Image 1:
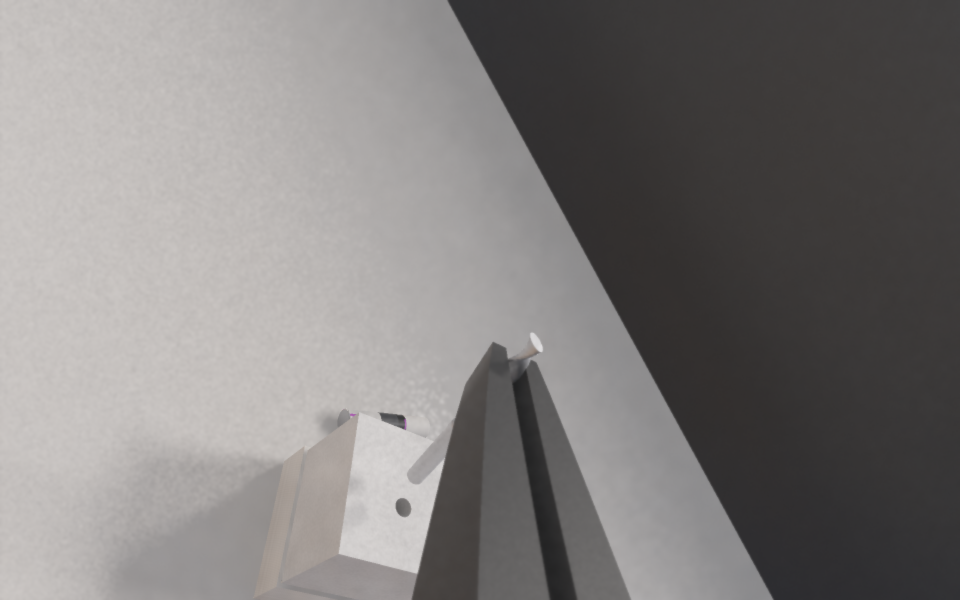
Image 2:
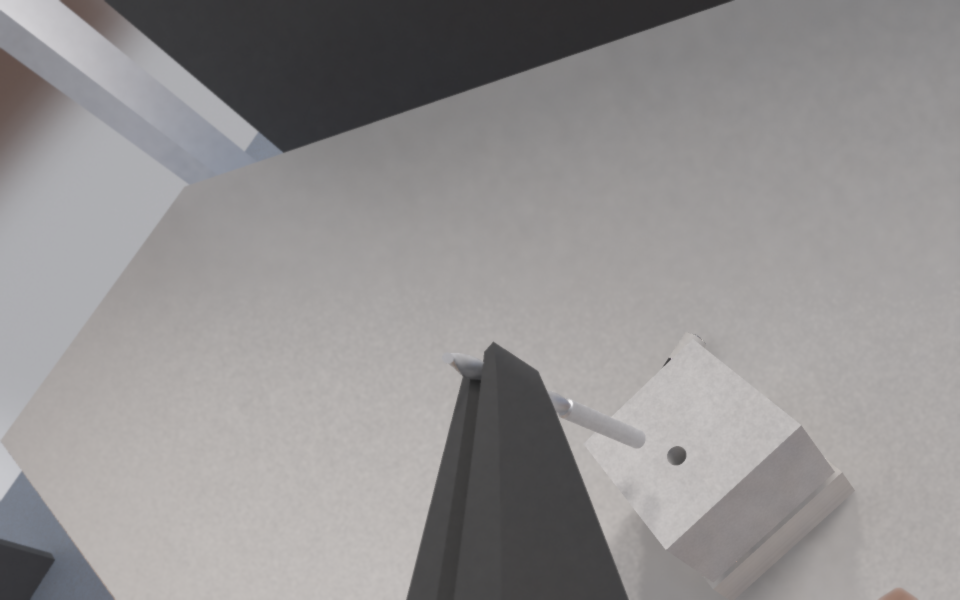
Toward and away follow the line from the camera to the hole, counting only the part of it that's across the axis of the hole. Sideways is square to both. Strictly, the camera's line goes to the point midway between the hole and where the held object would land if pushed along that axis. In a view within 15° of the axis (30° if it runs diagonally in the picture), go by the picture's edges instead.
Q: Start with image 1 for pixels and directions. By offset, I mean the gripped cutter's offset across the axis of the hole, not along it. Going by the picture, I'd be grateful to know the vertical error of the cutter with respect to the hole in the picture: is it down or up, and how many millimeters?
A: Up, 6.9 mm
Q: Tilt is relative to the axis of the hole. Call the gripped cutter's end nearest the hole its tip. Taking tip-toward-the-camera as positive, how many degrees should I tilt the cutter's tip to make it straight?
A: 8.3 degrees
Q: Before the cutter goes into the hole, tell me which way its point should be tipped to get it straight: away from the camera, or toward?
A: Toward
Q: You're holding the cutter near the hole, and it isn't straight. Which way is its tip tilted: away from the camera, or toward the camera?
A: away
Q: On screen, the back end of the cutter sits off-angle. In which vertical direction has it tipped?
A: Up
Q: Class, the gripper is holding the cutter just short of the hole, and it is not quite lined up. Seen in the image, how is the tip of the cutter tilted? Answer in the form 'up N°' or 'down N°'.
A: down 10.2°
